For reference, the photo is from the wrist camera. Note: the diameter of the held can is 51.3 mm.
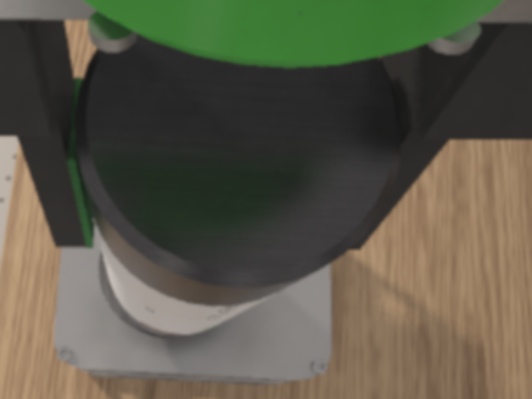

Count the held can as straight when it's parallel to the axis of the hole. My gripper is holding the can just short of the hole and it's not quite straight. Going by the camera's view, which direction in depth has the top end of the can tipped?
Toward the camera

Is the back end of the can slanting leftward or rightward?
It slants rightward.

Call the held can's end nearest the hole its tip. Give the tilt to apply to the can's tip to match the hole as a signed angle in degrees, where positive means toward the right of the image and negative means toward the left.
+3°

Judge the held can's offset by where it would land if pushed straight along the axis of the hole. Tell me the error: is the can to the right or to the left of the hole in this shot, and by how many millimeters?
To the right, 3 millimeters

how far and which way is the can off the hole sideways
3 mm right

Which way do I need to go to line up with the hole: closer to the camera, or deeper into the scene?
Deeper into the scene.

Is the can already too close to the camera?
Yes

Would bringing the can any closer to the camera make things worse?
Yes
